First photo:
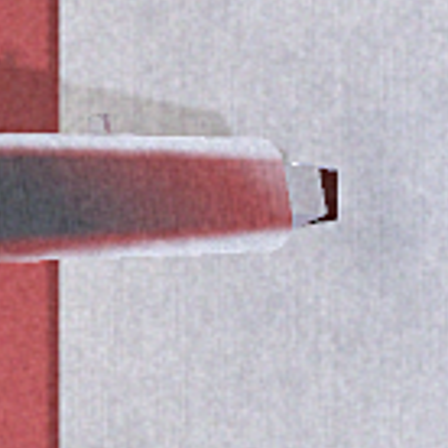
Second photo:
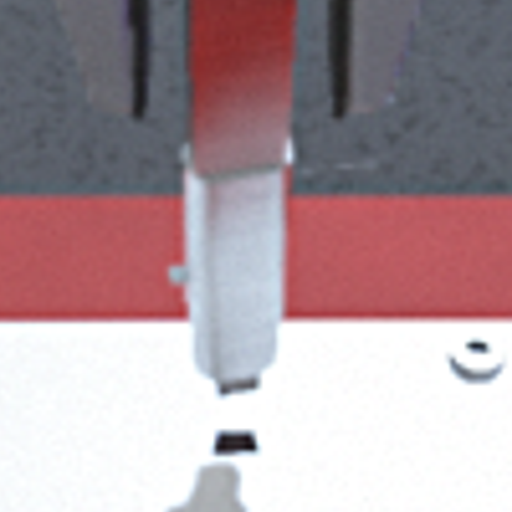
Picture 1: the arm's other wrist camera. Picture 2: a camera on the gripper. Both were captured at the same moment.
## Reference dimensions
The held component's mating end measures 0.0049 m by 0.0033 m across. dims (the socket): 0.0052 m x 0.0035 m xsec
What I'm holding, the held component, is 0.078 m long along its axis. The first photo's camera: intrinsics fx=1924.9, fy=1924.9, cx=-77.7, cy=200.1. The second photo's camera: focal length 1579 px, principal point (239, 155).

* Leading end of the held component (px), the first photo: (306, 194)
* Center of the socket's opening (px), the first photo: (315, 195)
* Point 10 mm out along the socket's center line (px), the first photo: (273, 195)
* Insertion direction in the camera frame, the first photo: [0.51, 0.00, 0.86]
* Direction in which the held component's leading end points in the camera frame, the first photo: [0.74, -0.01, 0.67]
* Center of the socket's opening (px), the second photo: (235, 442)
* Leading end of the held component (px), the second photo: (235, 383)
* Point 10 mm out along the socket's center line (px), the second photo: (235, 373)
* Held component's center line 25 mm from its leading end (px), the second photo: (236, 253)
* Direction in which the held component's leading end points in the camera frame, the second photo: [-0.01, 0.57, 0.82]
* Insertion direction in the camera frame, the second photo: [0.00, 0.79, 0.61]
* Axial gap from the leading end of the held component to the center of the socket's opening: 0.7 cm
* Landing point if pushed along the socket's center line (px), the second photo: (235, 430)
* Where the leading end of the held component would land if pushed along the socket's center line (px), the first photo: (335, 194)

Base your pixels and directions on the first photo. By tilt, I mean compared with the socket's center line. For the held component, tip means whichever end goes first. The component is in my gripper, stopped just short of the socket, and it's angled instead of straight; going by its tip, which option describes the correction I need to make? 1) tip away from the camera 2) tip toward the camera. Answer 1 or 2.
1

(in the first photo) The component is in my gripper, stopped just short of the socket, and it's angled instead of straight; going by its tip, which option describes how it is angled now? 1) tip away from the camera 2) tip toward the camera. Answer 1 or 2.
2

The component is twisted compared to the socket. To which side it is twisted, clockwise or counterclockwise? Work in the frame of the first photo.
Counterclockwise

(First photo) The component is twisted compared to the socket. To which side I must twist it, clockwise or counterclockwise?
Clockwise

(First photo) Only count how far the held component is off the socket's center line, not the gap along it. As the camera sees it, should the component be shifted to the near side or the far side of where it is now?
the far side

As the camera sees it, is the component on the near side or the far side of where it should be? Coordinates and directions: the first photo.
the near side

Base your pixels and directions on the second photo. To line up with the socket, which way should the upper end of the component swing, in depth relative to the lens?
Away from the lens
